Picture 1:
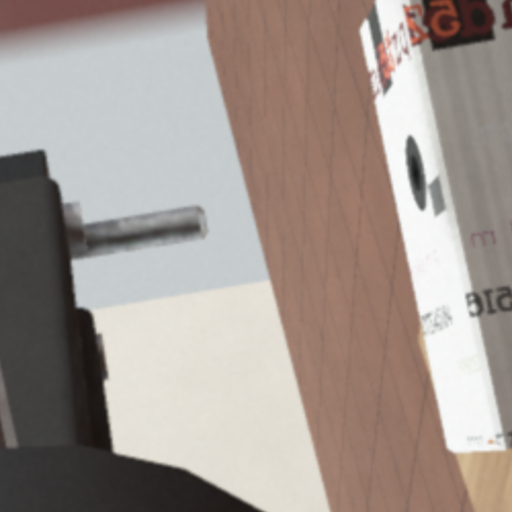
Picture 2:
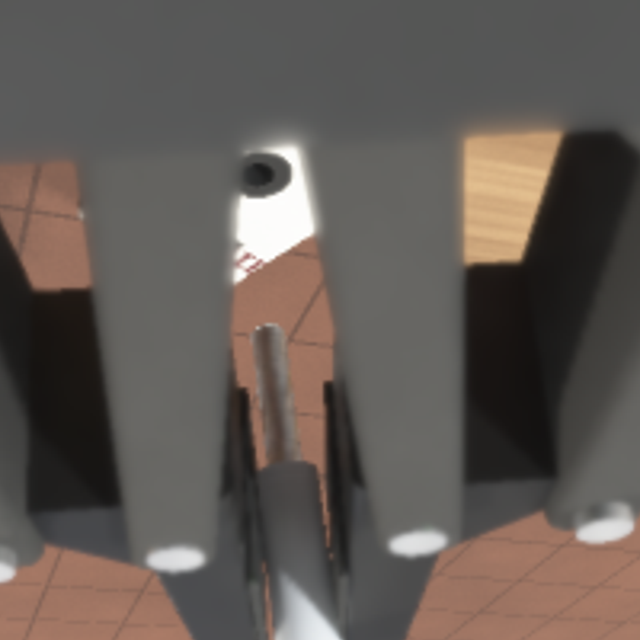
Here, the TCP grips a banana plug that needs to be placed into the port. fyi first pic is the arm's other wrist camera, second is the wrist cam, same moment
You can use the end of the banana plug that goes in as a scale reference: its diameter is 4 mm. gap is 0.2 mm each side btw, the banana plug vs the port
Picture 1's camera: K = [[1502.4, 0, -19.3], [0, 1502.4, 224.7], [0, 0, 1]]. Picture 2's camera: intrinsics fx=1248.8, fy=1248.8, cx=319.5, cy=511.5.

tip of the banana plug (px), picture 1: (205, 221)
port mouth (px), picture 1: (416, 173)
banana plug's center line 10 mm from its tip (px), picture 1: (119, 235)
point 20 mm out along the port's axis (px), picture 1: (243, 202)
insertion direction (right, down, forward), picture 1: [0.98, -0.17, -0.07]
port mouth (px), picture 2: (257, 174)
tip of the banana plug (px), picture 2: (267, 329)
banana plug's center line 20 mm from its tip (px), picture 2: (288, 489)
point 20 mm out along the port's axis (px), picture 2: (265, 306)
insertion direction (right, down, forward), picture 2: [-0.07, -0.90, 0.42]
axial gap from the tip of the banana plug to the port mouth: 24.8 mm
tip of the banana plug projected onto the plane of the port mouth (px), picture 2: (257, 161)
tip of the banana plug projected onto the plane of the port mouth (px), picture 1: (422, 184)
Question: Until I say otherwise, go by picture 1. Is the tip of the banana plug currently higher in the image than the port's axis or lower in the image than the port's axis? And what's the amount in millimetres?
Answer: 1.4 mm lower
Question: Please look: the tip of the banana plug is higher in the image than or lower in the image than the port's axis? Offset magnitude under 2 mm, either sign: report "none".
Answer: none
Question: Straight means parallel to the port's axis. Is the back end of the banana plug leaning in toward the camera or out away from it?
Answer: away
